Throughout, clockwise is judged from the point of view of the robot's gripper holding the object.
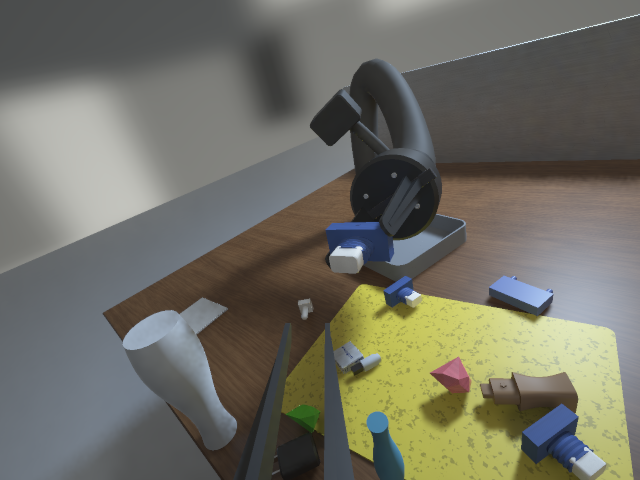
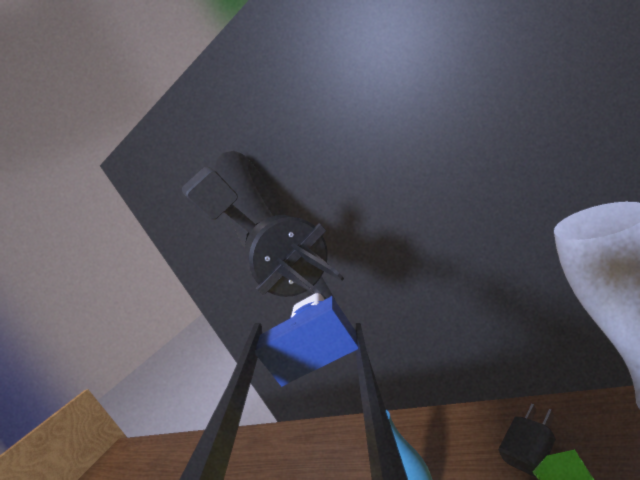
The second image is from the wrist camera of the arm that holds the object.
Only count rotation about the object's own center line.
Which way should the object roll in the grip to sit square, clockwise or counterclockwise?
clockwise
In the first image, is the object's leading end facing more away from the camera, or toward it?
toward
